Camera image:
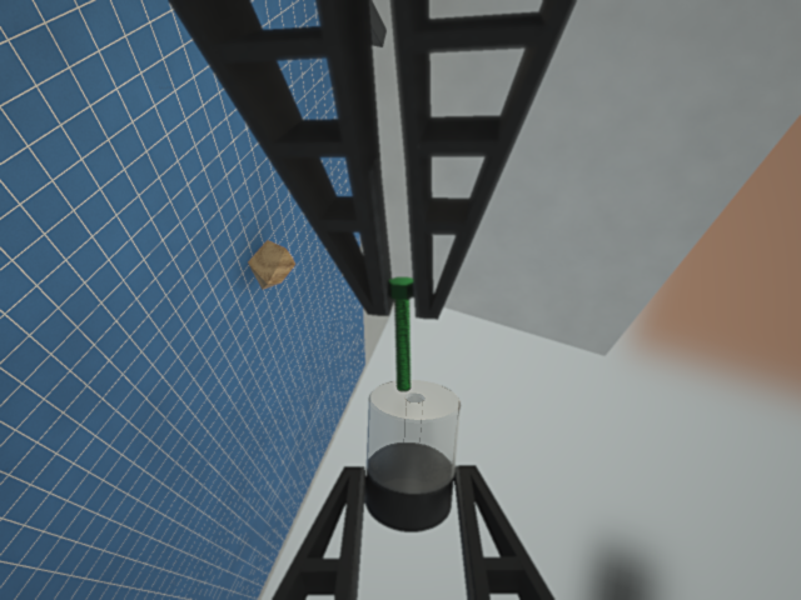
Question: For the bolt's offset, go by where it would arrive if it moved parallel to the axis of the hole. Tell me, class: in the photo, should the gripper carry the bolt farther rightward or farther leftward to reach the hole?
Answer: It should carry it farther rightward.
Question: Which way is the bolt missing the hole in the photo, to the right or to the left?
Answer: It's missing it to the left.
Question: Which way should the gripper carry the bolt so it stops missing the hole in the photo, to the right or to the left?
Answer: It should carry it to the right.
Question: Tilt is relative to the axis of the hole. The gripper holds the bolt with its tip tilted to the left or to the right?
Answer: The tip is tilted to the right.
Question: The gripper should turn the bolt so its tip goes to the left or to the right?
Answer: So the tip goes to the left.
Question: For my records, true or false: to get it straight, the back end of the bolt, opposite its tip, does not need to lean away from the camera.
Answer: False
